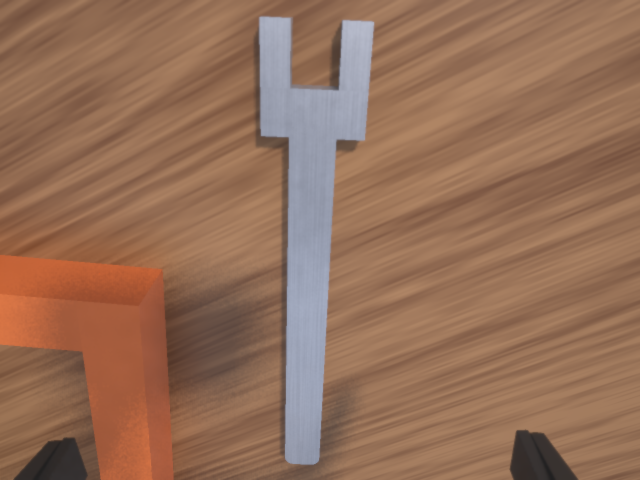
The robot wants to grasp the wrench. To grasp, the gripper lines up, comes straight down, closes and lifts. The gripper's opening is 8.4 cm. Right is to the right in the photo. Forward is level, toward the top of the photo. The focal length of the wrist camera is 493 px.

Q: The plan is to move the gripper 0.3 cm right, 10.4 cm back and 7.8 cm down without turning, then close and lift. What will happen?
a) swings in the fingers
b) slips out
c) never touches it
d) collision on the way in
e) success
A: c
